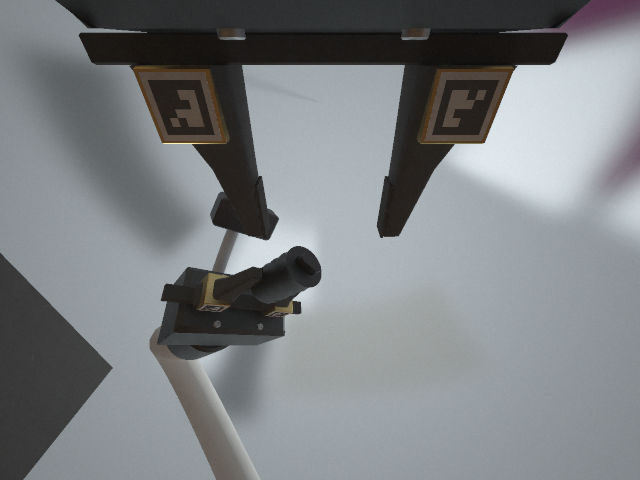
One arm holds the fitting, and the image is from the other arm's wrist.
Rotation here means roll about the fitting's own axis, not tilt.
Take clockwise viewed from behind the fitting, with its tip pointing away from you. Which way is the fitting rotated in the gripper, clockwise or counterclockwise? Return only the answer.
Counterclockwise
